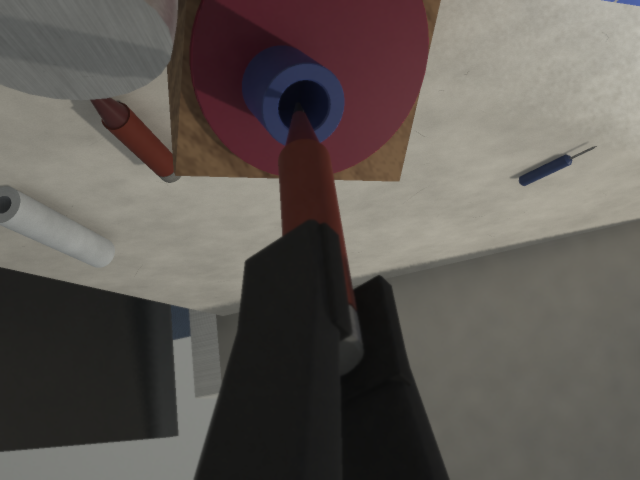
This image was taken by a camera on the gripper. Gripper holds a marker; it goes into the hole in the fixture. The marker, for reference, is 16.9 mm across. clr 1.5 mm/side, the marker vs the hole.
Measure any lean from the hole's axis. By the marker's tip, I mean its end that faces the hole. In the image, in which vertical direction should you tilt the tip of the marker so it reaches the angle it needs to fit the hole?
Down

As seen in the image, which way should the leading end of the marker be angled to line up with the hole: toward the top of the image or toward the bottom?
bottom

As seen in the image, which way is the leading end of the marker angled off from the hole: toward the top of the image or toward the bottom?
top

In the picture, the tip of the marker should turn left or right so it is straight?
left

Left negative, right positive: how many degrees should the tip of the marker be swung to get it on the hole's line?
-14°

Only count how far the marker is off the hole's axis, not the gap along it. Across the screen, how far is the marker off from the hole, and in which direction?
3.5 mm to the left

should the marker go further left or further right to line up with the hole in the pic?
further right

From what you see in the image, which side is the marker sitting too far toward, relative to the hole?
The left

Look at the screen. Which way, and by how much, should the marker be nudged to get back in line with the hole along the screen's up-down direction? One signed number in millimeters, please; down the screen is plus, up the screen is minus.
+2.3 mm
